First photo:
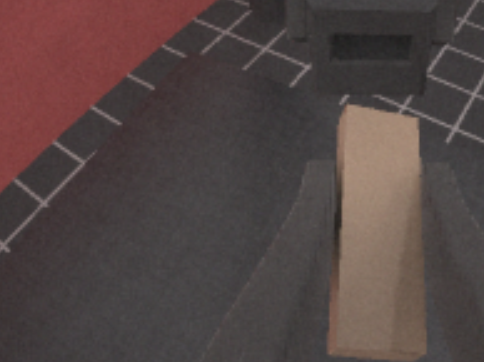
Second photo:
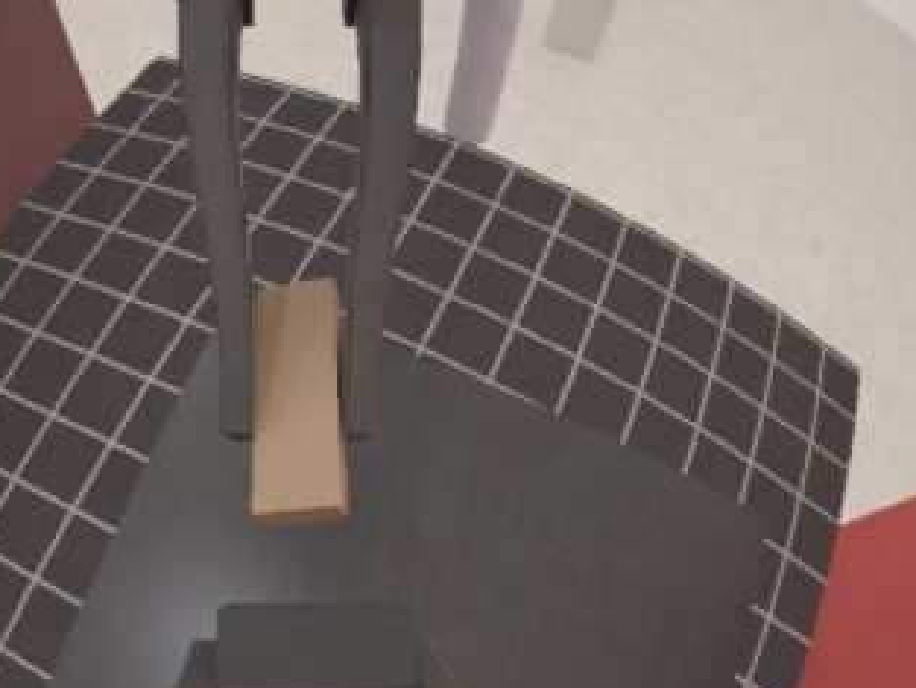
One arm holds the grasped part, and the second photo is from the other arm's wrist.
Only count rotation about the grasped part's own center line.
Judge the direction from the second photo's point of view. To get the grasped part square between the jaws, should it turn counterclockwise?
No
